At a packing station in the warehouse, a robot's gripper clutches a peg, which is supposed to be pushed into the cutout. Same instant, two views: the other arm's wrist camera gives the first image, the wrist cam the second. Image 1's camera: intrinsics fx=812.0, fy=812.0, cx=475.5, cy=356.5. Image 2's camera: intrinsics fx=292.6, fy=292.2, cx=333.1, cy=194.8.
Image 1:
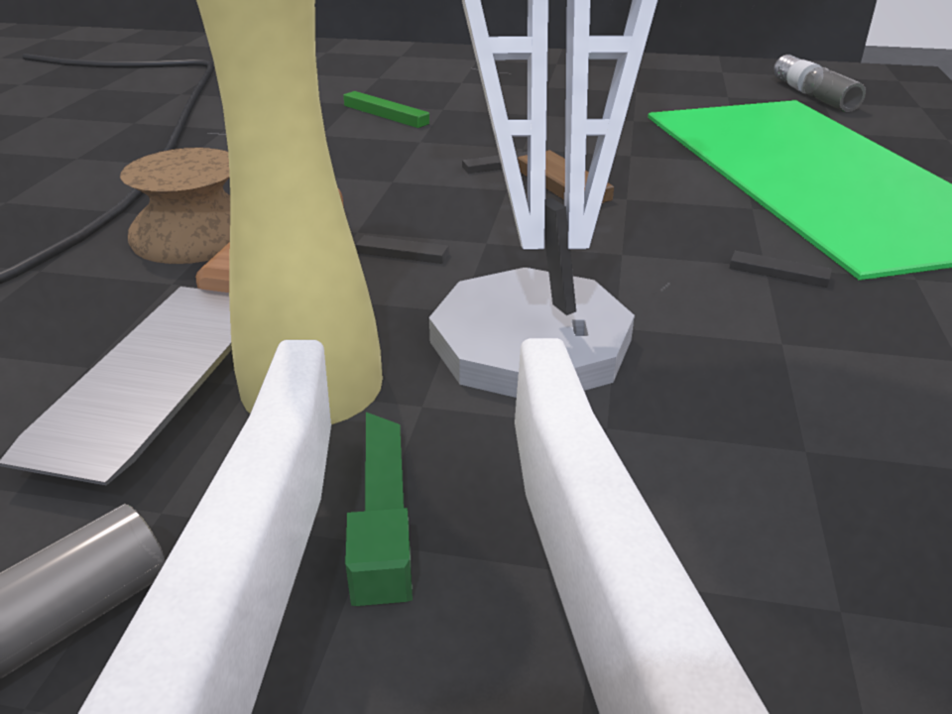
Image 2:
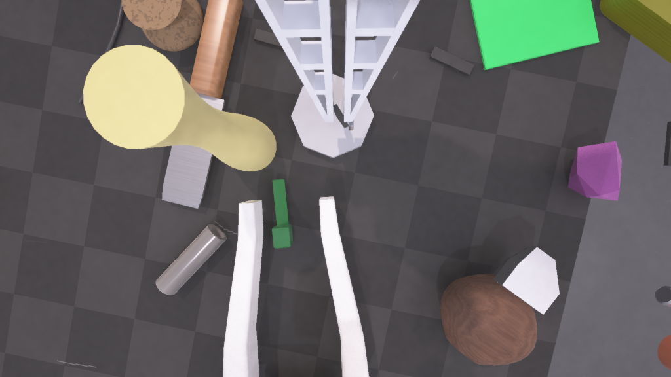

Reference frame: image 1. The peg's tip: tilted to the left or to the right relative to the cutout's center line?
Right
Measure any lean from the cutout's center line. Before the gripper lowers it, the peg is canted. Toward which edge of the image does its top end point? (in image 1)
Left
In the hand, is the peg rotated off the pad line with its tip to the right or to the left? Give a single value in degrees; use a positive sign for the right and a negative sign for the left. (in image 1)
9
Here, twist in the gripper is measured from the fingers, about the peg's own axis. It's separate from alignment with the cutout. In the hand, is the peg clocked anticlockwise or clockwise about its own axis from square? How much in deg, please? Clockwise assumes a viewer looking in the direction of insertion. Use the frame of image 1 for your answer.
Anticlockwise, 25 degrees
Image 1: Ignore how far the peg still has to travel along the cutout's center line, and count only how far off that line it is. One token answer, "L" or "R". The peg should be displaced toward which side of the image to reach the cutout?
R
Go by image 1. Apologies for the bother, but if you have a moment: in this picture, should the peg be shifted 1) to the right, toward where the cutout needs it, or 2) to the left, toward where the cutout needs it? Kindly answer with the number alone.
1
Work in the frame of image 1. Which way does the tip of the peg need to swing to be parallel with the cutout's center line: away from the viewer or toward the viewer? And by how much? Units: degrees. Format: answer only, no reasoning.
Toward, 1 degree
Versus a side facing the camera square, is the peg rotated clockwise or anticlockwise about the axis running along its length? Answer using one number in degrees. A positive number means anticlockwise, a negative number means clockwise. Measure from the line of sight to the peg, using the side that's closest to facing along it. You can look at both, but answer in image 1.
28
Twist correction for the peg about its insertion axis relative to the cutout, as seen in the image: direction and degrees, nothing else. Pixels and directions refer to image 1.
clockwise 25°
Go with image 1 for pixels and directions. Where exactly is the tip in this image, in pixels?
[564, 307]
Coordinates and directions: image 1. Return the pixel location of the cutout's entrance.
[579, 327]
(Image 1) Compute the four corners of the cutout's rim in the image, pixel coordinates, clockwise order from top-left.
[571, 319], [584, 319], [588, 335], [574, 335]
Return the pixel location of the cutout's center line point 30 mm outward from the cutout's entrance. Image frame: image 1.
[589, 219]
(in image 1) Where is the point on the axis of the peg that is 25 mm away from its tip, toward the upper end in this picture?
[554, 217]
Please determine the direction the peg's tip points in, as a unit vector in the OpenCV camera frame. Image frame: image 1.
[0.16, 0.81, 0.56]
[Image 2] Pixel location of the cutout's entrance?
[350, 124]
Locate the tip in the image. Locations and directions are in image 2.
[344, 122]
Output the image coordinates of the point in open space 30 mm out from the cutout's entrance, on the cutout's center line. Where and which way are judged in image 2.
[353, 113]
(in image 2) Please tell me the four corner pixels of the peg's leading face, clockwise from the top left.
[339, 118], [344, 115], [348, 126], [344, 128]
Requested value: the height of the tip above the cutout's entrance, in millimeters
6 mm
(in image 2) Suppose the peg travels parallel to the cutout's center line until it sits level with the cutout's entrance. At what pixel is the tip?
[344, 123]
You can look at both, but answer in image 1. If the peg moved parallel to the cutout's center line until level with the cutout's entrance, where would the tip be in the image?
[563, 327]
